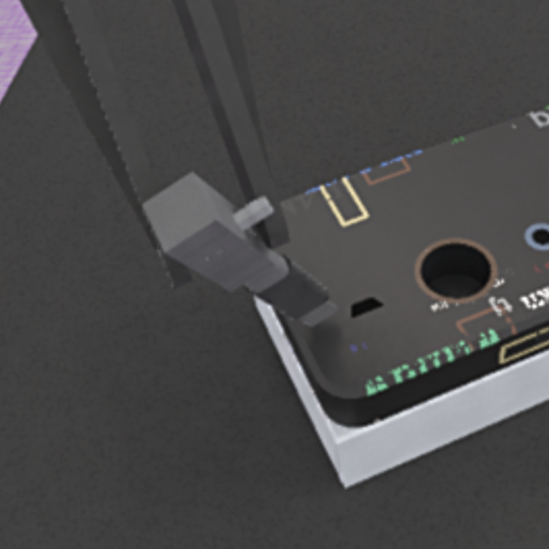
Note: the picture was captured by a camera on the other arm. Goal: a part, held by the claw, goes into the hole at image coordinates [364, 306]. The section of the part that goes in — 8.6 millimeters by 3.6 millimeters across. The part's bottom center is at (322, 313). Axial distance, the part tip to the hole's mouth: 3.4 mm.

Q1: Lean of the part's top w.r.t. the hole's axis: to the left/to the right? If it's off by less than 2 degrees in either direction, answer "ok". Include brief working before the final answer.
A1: Bottom at (322, 313)
50 mm back along its center line: (254, 265)
If it were straight, that would be at (298, 178)
The difference has a component of 54.7 px to the left
At about 4.77 px/mm, that's 54.7 / 4.77 = 11.5 mm
Its top leans asin(11.5 / 50) = 13° that way, so its bottom points to the right
Final answer: left
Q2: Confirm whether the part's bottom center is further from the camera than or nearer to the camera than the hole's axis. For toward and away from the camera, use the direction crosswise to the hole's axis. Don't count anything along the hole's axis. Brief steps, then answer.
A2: Bottom at (322, 313), hole at (364, 306)
Gap along the axis ≈ 3.4 mm
Pushed straight in, it lands at (323, 320)
Its miss has a component of 8.4 px nearer to the camera
Scale that way ≈ 3.15 px/mm
Offset = 8.4 / 3.15 = 2.7 mm
Final answer: nearer
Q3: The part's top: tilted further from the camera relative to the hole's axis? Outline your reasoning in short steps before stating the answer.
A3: Bottom at (322, 313)
50 mm back along its center line: (254, 265)
If it were straight, that would be at (298, 178)
The difference has a component of 64.0 px nearer to the camera
At about 3.55 px/mm, that's 64.0 / 3.55 = 18.0 mm
Its top leans asin(18.0 / 50) = 21° that way, so its bottom points further from the camera
Final answer: no
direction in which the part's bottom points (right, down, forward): [0.21, 0.09, 0.97]
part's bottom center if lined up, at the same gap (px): (363, 298)
